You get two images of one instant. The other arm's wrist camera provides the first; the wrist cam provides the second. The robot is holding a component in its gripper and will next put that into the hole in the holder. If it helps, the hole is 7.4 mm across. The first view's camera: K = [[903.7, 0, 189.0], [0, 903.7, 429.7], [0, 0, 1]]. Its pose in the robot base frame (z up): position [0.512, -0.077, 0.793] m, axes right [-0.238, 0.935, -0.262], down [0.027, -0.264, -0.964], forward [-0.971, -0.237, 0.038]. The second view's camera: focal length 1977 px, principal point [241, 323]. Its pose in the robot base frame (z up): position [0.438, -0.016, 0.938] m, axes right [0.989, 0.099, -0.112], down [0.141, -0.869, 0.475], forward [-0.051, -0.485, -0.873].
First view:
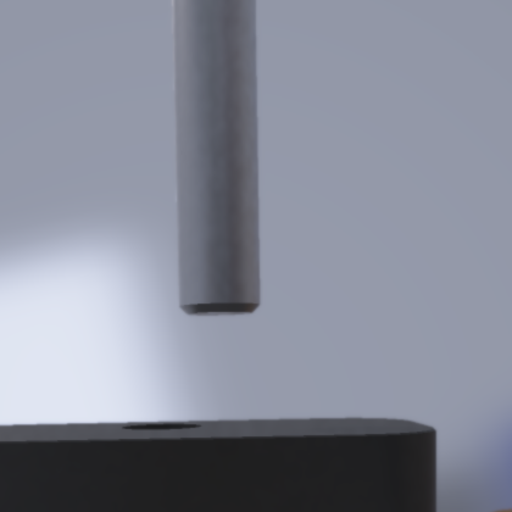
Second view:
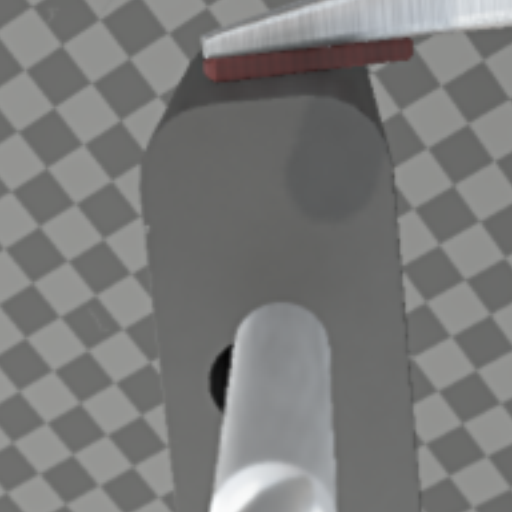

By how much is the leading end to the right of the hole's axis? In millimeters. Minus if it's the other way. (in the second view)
+2.4
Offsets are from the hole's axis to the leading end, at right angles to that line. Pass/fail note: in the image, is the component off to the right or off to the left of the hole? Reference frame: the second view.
Off to the right
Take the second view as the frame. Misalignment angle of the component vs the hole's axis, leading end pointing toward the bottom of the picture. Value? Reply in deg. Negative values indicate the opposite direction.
0
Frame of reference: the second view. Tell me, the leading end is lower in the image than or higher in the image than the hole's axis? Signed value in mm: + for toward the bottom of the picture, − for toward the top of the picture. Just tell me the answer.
-5.8
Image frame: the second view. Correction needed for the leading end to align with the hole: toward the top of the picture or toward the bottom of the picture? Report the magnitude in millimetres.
Down, 5.8 mm
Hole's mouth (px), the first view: [161, 426]
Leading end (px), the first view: [219, 313]
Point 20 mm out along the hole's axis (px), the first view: [156, 207]
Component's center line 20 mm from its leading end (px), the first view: [215, 81]
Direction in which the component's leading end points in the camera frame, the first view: [0.02, 1.00, 0.08]
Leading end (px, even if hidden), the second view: [281, 345]
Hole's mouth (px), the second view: [253, 382]
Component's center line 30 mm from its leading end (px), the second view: [276, 465]
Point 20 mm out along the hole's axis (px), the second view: [246, 455]
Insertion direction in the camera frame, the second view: [0.03, -0.24, 0.97]
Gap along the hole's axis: 10.1 mm
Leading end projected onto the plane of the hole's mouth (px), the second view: [283, 314]
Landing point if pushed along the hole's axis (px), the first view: [221, 427]
